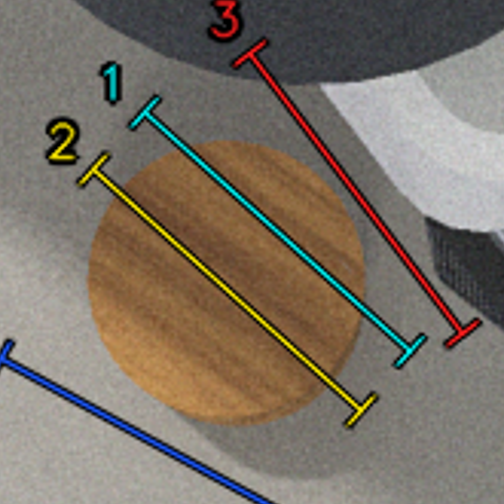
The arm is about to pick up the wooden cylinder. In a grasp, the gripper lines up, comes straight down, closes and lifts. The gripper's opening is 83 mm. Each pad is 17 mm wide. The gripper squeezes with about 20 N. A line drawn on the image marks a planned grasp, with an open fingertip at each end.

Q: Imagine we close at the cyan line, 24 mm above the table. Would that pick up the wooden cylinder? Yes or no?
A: Yes
